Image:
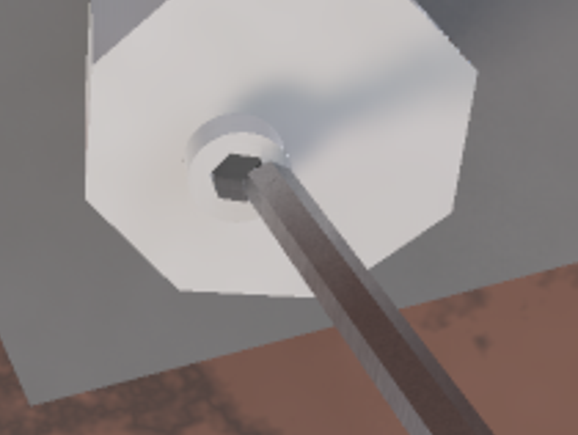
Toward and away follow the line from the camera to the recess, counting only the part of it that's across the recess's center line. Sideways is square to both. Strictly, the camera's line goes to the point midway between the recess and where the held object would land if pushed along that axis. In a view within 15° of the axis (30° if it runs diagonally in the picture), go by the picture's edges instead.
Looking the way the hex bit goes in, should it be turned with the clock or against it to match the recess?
Against it

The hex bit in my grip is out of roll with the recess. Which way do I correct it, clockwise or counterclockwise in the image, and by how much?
Counterclockwise, by 21°.

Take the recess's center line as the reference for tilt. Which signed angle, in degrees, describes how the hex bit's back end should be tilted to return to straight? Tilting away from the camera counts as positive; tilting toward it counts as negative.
-12°

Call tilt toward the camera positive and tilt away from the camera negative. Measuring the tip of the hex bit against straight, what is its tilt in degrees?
+12°

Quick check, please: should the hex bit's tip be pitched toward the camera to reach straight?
No

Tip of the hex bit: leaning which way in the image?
Left

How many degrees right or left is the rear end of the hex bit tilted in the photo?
10° right.

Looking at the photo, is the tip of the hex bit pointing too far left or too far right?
It's pointing too far left.

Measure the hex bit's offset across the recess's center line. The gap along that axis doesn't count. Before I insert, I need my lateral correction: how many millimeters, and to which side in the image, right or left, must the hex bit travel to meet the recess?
2.2 mm, left

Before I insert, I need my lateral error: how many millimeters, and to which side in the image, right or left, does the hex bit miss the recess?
2.2 mm, right

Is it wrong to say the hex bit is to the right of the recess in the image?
No
